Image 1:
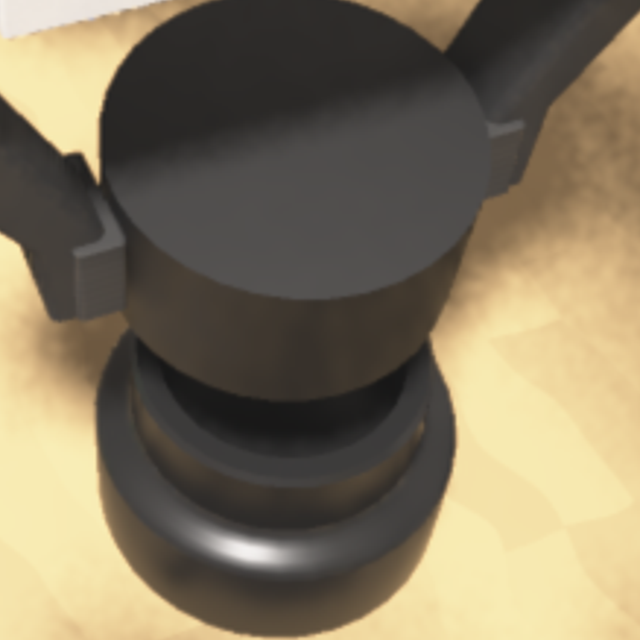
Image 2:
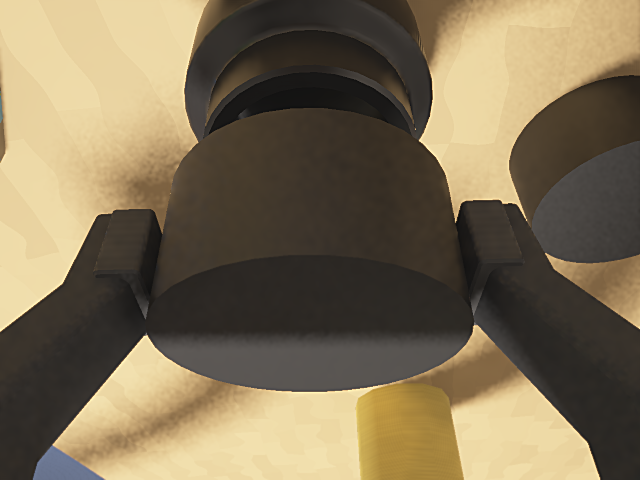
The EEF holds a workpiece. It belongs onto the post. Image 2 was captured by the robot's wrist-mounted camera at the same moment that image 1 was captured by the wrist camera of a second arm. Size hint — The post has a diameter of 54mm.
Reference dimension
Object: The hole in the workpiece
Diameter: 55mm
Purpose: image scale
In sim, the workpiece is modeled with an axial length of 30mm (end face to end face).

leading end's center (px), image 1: [275, 242]
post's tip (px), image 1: [282, 346]
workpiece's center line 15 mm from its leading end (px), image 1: [283, 189]
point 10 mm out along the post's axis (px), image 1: [286, 313]
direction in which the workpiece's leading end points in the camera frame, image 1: [0.00, 0.62, 0.79]
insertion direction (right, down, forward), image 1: [0.01, 0.69, 0.72]
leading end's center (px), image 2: [310, 211]
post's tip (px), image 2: [310, 162]
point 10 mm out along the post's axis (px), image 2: [311, 190]
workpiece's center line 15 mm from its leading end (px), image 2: [310, 271]
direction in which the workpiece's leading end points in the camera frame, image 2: [-0.01, -0.83, 0.56]
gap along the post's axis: 22 mm
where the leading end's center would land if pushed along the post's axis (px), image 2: [309, 144]
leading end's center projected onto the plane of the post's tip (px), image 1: [267, 321]
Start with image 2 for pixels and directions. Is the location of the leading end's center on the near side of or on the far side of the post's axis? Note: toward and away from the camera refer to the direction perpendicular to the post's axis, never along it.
near side
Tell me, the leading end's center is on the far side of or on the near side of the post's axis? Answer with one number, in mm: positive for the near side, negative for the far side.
6
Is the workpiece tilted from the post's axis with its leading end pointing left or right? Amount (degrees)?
1 degree right
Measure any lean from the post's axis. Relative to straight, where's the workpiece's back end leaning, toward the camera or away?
It's leaning away from the camera.
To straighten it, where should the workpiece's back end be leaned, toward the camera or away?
It should be leaned toward the camera.
